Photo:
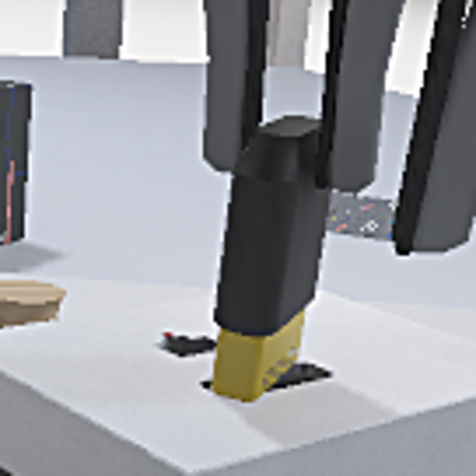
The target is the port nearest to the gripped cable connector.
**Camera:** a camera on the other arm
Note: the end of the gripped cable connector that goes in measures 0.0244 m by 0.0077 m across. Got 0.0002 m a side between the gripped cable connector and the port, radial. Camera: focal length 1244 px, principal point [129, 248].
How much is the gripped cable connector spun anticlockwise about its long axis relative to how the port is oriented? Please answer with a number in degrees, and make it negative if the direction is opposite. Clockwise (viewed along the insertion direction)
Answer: +26

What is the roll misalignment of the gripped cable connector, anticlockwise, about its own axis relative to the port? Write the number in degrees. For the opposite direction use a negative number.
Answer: +26

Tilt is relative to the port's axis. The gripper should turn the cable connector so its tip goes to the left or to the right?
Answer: So the tip goes to the right.

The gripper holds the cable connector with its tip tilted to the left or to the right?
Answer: The tip is tilted to the left.
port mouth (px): [268, 379]

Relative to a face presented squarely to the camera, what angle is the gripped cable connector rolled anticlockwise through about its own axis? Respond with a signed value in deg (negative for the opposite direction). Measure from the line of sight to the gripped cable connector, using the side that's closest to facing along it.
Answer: -17
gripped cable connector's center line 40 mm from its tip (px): [290, 137]

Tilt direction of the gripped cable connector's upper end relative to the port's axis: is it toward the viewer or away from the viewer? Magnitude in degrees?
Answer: toward, 4°

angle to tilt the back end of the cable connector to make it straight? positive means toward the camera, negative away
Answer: -4°
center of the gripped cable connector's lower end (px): [256, 373]
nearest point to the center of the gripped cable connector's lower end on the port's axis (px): [268, 374]

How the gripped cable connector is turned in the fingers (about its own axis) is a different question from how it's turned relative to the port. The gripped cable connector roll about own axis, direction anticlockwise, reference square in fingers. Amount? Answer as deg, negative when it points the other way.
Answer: 0
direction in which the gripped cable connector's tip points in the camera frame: [-0.10, 0.95, 0.30]
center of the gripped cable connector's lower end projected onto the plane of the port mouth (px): [255, 378]
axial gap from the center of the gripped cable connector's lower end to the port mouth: 0.1 cm
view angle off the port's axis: 71°
